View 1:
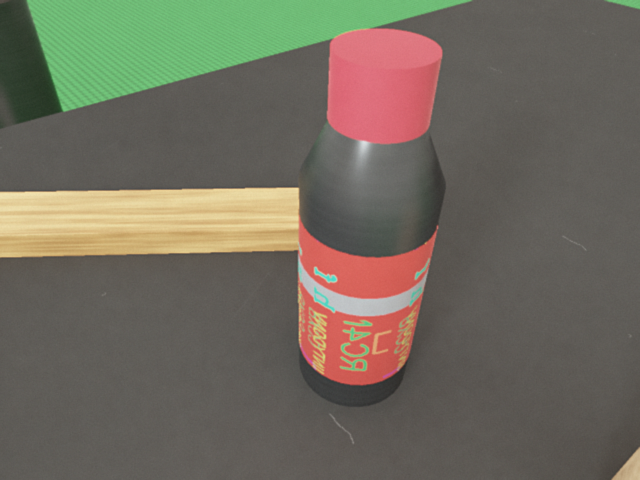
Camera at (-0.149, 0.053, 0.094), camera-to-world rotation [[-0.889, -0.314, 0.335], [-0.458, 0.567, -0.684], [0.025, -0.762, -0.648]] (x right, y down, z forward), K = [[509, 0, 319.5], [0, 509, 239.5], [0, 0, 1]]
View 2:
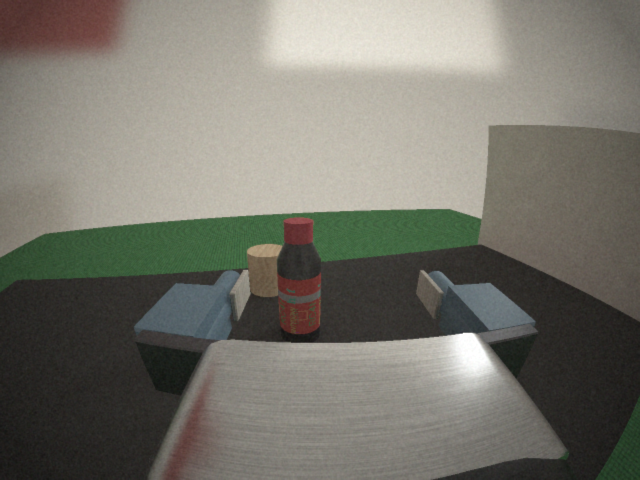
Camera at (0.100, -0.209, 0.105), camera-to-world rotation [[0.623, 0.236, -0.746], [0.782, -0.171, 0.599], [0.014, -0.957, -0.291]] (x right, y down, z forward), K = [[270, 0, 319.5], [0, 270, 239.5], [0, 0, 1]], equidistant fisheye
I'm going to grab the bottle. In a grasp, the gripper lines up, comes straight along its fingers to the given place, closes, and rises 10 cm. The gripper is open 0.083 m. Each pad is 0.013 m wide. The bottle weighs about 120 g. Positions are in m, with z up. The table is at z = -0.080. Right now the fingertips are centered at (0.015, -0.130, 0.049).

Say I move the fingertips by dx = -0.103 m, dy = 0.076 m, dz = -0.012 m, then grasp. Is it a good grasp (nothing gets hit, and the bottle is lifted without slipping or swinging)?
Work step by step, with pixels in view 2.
Open fingertips: (278, 234) and (366, 235)
Their height above the table: 0.116 m
Way in: clear.
The fingers overlap it by 0.009 m from their tips.
They only catch its edge, so the first finger pushes it aside.
Answer: No

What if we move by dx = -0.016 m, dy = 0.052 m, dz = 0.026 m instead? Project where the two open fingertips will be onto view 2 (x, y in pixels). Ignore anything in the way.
(314, 210) and (442, 214)

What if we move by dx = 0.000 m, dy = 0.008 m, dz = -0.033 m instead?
(267, 331) and (415, 329)

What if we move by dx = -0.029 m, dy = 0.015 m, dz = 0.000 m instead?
(251, 258) and (389, 259)

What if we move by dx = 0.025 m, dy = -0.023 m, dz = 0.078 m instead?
(206, 98) and (463, 108)
